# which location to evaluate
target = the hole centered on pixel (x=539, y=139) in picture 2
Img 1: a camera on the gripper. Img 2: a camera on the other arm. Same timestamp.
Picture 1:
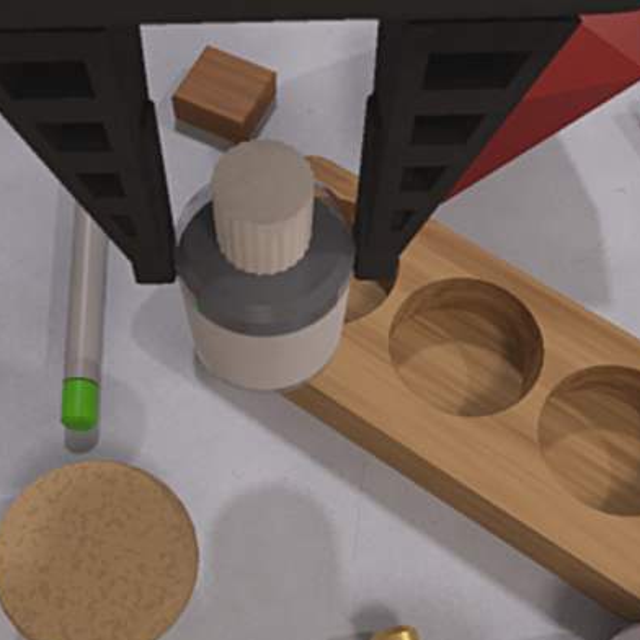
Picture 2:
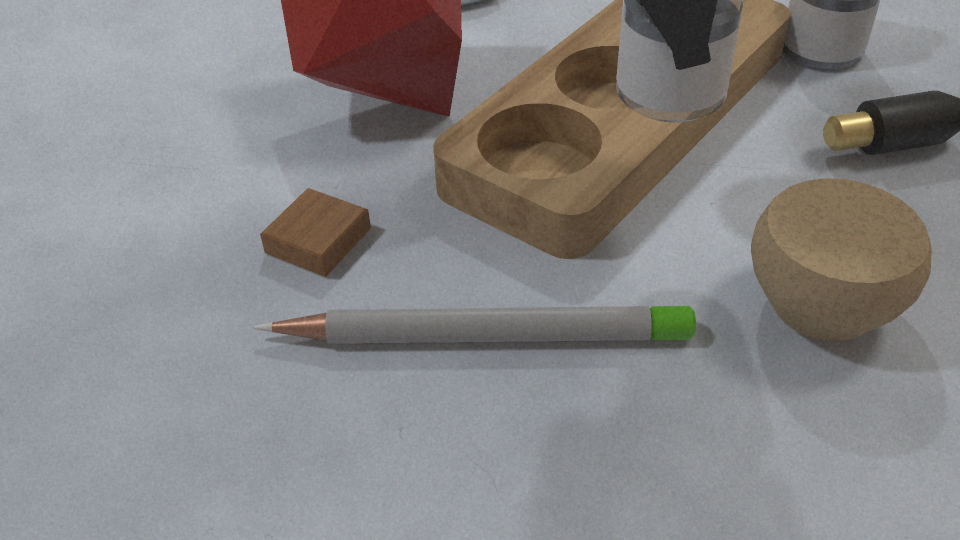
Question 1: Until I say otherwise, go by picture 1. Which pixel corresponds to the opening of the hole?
(325, 259)
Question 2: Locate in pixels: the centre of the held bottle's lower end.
(266, 331)
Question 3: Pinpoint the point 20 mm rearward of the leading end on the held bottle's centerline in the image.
(265, 275)
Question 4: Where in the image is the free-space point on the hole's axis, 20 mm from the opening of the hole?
(331, 206)
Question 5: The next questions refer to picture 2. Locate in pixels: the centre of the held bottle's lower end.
(670, 94)
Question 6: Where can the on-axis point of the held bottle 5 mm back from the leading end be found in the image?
(672, 79)
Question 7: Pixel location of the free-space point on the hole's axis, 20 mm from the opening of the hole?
(540, 85)
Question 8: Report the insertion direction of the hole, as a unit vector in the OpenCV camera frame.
[0.03, 0.71, 0.70]
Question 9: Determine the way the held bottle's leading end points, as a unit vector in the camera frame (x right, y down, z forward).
[0.03, 0.71, 0.70]
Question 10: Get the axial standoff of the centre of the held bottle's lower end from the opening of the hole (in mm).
26.7
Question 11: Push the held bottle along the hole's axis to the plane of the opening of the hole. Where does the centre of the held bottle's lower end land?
(660, 169)
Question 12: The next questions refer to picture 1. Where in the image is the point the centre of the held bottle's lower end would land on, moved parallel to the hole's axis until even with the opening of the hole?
(268, 386)
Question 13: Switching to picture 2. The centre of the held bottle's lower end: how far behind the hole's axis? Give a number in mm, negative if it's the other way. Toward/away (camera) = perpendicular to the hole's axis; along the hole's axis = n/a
-11.1
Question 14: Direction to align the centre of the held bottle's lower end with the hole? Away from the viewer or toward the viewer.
Away
